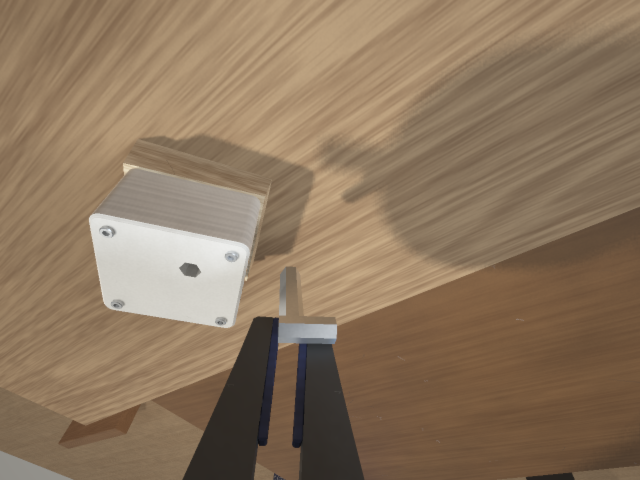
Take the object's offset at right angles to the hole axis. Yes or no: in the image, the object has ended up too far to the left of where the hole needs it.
No
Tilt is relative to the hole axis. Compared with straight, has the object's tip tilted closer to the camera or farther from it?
Farther from the camera.
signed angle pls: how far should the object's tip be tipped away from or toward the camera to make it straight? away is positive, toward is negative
-20°
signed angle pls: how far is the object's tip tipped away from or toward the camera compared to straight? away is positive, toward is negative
+20°
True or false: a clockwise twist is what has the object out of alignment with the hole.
False
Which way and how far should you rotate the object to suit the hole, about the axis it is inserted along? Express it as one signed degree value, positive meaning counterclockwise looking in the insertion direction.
-10°
